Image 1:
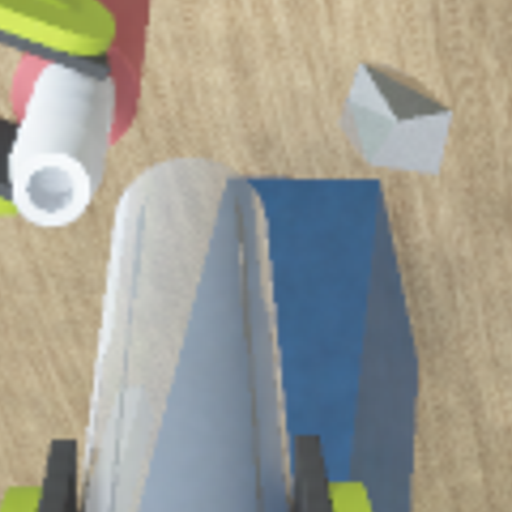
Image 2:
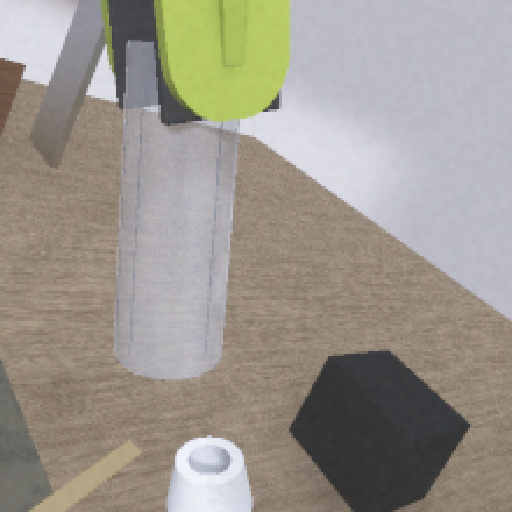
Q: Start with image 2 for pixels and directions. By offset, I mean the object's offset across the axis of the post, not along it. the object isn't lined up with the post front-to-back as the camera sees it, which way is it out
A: back, away from the camera

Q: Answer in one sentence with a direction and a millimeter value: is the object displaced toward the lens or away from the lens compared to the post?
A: It is displaced 17.6 mm away from the lens.

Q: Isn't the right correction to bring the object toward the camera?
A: Yes

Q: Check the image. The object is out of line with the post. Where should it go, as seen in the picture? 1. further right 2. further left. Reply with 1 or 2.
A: 1

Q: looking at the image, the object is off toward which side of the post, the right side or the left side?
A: the left side

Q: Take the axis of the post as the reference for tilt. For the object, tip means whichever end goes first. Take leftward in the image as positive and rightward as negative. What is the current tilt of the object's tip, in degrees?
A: 4°
